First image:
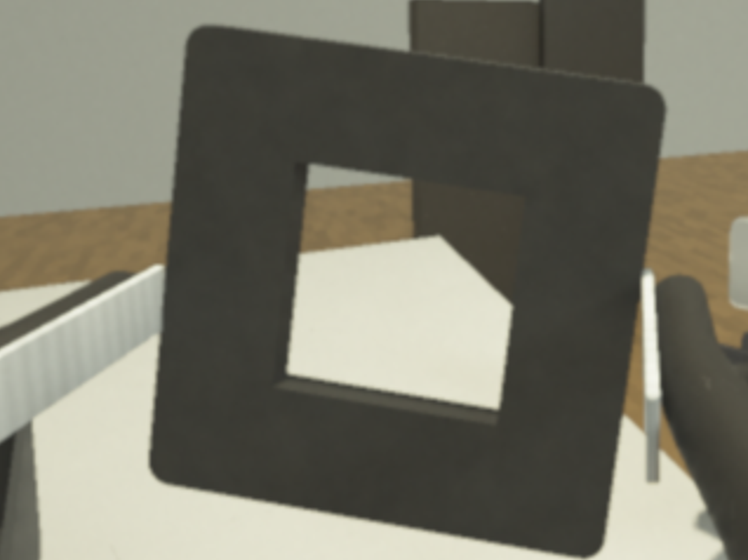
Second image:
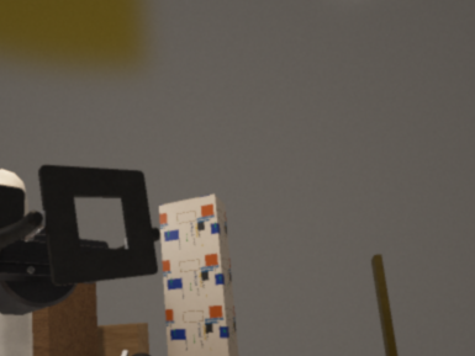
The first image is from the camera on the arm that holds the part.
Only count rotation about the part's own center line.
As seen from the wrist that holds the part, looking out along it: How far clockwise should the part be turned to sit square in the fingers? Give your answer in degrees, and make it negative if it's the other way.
-8

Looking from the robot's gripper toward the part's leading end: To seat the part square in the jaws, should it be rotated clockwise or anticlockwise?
anticlockwise

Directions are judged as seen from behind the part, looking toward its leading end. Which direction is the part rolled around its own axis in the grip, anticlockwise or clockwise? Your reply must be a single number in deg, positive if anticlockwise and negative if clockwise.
-8
